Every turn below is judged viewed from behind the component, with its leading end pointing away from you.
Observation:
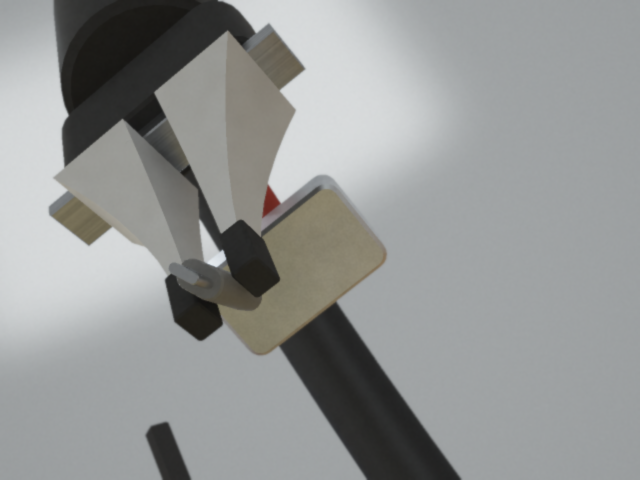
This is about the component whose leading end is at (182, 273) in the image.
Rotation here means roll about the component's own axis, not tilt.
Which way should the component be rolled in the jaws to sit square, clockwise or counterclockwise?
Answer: counterclockwise
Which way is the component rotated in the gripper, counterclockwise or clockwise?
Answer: clockwise
